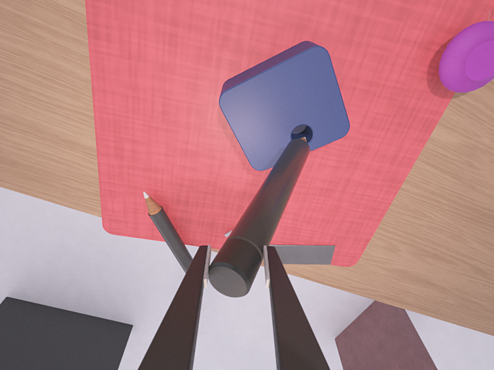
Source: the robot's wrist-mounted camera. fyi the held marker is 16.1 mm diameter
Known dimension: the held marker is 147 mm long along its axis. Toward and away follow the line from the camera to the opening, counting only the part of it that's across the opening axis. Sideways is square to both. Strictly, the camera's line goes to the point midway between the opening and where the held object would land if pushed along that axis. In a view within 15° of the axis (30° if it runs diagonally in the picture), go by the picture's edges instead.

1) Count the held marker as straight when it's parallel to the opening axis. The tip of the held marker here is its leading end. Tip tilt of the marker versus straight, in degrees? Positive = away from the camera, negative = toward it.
+12.0°

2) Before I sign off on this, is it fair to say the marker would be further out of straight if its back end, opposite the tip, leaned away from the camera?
No

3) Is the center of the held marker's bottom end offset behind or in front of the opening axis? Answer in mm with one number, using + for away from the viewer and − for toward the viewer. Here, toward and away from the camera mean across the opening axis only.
-1

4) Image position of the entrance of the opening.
[302, 135]

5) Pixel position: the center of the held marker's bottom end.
[304, 137]

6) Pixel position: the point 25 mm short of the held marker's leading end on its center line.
[298, 150]

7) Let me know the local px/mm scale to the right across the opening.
1.3

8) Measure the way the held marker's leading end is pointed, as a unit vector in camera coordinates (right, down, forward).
[0.34, -0.47, 0.81]

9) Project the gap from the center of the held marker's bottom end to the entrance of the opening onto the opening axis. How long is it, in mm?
8 mm

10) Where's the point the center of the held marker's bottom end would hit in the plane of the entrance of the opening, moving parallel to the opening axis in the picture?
[302, 134]

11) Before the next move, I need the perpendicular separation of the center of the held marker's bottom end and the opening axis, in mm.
1
